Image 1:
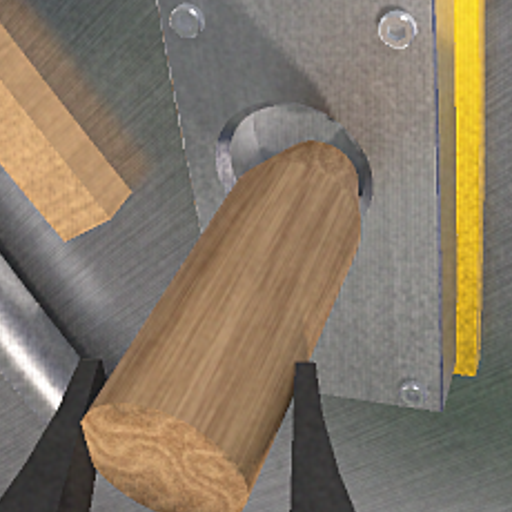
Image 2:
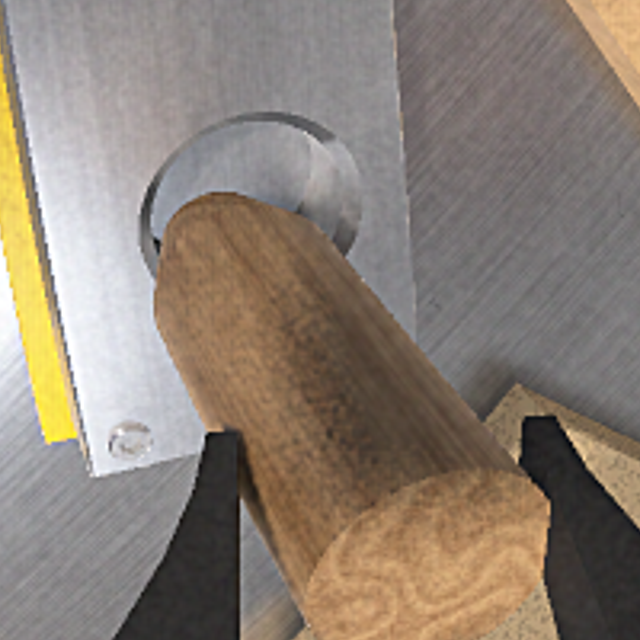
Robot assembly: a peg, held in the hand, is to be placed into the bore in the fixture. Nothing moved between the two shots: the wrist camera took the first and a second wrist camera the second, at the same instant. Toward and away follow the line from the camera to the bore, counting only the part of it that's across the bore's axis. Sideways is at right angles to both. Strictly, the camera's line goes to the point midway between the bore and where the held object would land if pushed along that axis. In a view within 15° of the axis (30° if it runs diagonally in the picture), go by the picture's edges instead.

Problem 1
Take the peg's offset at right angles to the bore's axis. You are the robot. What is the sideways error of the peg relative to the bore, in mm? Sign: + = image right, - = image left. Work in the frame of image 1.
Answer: +4 mm
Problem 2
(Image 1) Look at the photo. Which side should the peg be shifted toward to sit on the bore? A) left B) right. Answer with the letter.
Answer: A
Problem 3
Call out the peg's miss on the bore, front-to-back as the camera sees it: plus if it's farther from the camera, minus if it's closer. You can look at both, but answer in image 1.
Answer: -4 mm
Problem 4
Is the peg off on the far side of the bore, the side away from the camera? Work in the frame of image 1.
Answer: No
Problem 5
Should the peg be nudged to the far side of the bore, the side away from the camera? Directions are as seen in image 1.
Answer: Yes
